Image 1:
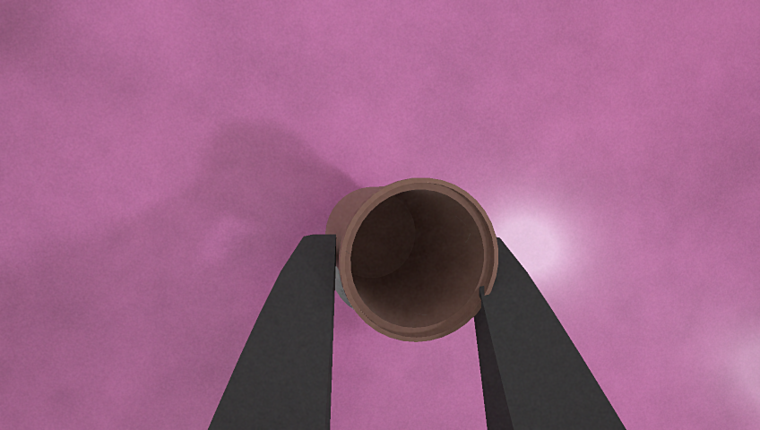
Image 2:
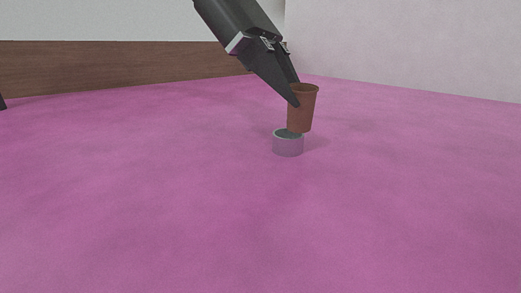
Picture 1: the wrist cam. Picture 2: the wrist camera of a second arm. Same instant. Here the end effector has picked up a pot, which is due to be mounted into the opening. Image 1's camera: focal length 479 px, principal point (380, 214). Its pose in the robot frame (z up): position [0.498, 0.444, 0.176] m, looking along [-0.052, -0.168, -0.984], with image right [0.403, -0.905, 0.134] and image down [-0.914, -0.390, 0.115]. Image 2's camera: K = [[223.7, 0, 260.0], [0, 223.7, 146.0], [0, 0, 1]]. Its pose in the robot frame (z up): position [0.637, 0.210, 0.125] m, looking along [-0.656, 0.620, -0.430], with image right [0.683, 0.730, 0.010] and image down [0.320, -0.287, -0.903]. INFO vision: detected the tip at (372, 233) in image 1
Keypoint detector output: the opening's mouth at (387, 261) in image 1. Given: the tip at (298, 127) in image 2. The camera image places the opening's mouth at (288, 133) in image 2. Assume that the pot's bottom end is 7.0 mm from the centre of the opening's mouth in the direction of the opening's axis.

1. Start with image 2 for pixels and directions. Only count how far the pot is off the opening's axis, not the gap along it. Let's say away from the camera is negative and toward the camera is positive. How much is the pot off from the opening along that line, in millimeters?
-3 mm

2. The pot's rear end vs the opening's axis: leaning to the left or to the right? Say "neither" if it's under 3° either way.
neither

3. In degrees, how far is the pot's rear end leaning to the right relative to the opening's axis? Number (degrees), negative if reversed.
1

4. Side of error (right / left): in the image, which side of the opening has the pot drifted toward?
Right

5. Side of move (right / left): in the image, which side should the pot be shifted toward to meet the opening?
Left

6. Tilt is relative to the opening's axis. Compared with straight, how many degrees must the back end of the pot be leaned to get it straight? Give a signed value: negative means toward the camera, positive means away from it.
+6°

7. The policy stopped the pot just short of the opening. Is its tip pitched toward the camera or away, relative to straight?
Its tip is pitched away from the camera.
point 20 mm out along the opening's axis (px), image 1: (398, 276)
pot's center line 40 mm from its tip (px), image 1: (409, 253)
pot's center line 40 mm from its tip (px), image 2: (301, 95)
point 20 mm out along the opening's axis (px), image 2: (289, 117)
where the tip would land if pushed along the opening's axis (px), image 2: (298, 132)
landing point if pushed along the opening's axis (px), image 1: (369, 230)

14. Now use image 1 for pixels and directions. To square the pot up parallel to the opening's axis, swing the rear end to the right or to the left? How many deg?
left, 6°
